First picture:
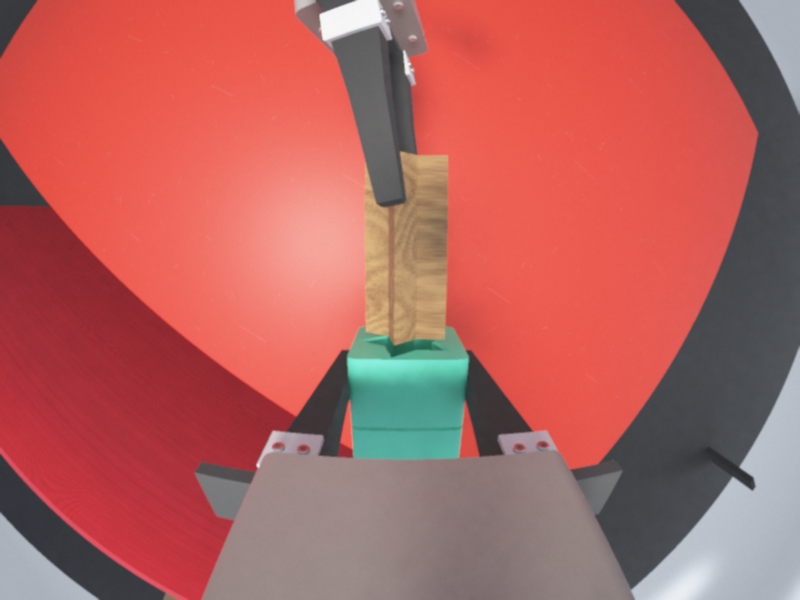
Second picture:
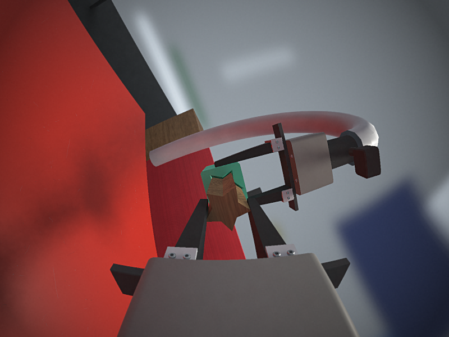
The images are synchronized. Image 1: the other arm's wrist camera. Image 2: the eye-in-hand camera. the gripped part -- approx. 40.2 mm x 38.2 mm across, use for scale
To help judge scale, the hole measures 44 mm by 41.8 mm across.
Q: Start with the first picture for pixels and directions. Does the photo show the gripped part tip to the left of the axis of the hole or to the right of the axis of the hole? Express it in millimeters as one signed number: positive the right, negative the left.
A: 0
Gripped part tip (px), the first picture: (407, 331)
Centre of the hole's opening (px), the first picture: (407, 340)
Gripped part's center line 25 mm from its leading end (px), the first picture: (408, 282)
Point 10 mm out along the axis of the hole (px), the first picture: (407, 321)
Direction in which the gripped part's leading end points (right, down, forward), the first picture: [0.00, 0.98, 0.20]
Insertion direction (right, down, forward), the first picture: [-0.01, 0.98, 0.20]
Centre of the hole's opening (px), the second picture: (224, 187)
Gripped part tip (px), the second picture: (224, 187)
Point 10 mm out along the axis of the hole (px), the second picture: (225, 188)
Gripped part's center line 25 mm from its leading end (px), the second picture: (225, 192)
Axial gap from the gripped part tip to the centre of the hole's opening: 5 mm
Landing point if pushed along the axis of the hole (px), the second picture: (224, 187)
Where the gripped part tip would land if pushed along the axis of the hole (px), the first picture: (407, 340)
